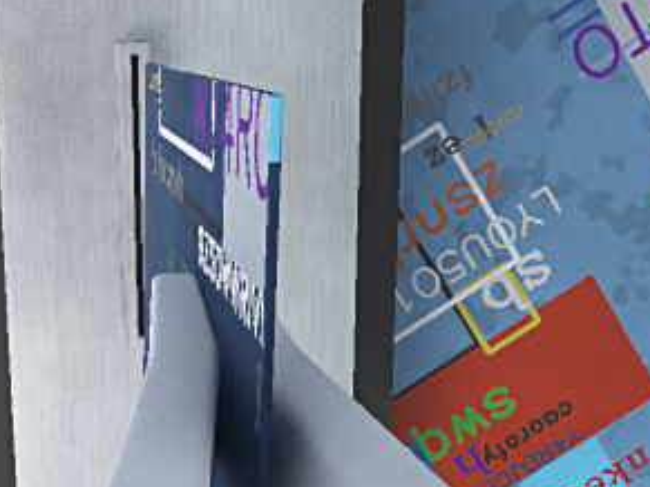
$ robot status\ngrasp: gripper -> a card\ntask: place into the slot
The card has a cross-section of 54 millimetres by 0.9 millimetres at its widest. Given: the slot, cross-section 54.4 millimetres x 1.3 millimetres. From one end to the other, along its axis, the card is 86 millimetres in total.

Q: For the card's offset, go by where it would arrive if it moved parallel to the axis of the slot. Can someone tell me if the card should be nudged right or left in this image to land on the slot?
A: It should be nudged right.

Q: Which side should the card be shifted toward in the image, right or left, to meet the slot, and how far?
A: Right, 4.2 mm

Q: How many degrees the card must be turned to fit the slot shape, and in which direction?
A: 2° counterclockwise
